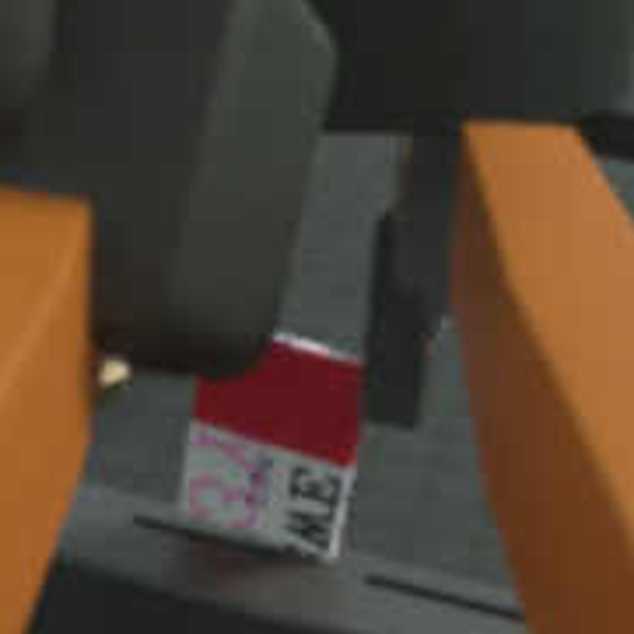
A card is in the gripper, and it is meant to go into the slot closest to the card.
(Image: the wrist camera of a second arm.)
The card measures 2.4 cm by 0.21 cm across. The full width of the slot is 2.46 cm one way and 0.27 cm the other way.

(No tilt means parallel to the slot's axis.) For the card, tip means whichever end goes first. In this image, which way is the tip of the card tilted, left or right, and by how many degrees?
Left, 5 degrees

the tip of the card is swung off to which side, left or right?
left

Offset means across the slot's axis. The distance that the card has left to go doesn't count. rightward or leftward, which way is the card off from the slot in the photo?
rightward

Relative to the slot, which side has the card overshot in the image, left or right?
Right
